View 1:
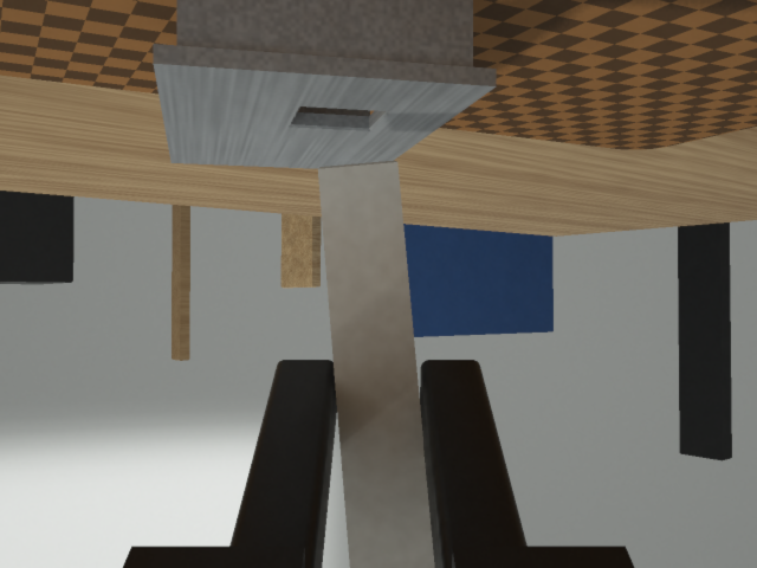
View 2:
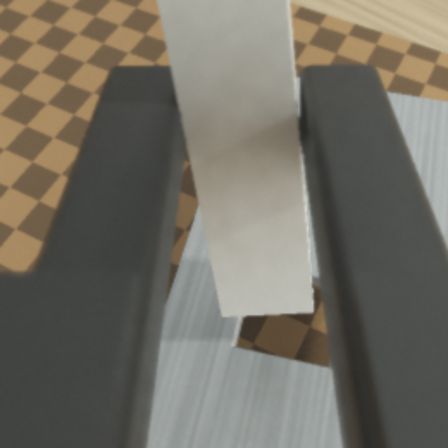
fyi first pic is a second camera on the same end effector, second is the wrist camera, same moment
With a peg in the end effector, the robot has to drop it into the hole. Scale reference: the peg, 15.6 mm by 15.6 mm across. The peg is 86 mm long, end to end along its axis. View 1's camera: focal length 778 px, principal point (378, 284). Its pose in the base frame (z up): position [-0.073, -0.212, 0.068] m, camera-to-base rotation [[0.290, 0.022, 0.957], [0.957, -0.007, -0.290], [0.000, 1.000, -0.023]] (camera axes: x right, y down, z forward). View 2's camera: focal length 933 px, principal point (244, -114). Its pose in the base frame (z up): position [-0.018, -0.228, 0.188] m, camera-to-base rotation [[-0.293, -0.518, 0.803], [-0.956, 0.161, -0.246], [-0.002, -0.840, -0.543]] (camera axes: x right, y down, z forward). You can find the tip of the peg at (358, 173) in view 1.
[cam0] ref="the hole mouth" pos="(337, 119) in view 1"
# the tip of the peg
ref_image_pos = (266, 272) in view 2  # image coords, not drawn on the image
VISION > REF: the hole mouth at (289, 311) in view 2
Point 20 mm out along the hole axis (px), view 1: (337, 217)
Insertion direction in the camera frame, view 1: [0.00, -1.00, 0.02]
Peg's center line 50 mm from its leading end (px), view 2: (241, 87)
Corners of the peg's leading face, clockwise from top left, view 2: (226, 237), (305, 233), (310, 310), (225, 315)
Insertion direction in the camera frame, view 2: [0.00, 0.84, 0.54]
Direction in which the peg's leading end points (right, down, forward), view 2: [0.09, 0.79, 0.61]
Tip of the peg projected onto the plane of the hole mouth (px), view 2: (266, 309)
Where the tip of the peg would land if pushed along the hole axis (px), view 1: (358, 120)
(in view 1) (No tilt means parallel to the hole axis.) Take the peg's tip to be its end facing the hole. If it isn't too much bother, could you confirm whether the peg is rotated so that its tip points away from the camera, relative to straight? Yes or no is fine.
Yes
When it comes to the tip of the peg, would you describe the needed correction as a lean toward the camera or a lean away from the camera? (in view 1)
Toward
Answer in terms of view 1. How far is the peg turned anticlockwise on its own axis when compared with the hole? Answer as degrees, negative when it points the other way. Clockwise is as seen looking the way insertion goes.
+13.2
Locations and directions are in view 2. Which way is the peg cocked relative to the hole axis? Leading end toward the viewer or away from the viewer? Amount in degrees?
Away, 5.3°
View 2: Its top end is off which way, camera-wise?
Toward the camera.
